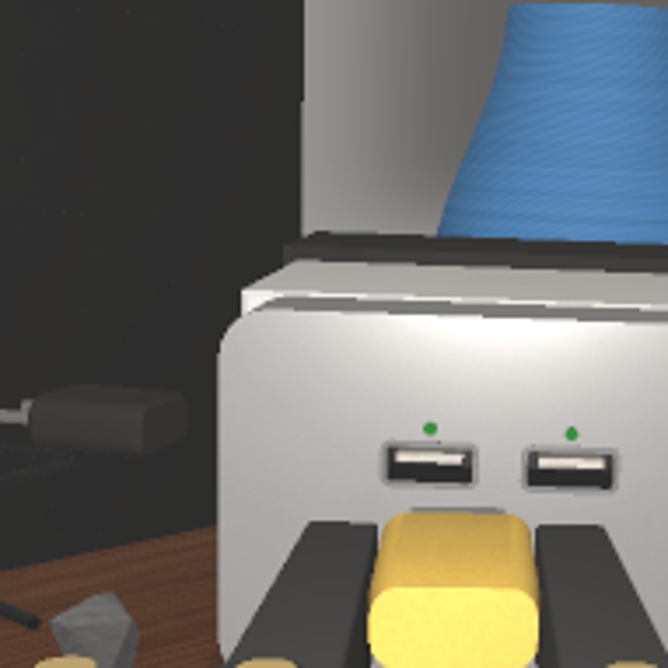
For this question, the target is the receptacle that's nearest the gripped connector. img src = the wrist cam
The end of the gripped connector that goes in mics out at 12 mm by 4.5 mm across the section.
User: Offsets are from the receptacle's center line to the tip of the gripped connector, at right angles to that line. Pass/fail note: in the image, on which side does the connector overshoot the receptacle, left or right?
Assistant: Right

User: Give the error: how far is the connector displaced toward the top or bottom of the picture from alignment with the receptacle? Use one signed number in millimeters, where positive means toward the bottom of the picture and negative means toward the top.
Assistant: +1.0 mm

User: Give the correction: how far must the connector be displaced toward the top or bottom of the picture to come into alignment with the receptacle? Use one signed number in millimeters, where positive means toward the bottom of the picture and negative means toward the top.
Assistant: -1.0 mm

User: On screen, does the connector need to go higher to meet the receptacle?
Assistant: Yes

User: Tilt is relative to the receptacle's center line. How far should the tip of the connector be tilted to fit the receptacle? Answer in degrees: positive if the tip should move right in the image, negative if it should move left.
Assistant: +3°
